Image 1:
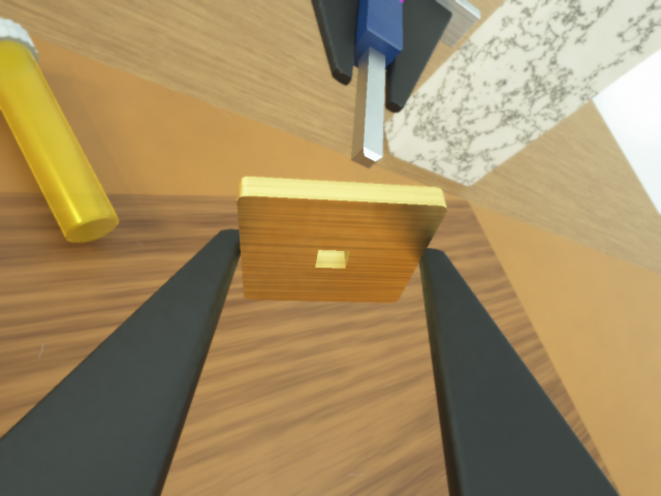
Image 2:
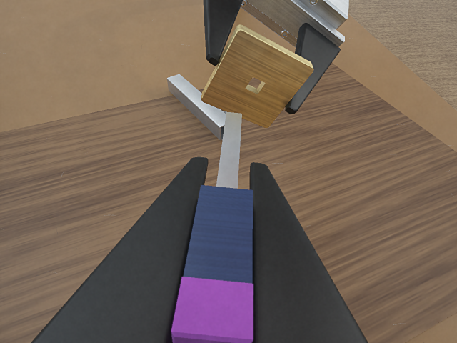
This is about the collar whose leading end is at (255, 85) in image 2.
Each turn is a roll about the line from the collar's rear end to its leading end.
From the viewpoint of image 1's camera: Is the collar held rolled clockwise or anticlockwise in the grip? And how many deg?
4.5 degrees clockwise

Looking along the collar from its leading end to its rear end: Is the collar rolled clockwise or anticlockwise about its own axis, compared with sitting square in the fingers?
anticlockwise

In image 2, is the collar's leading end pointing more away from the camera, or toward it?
toward
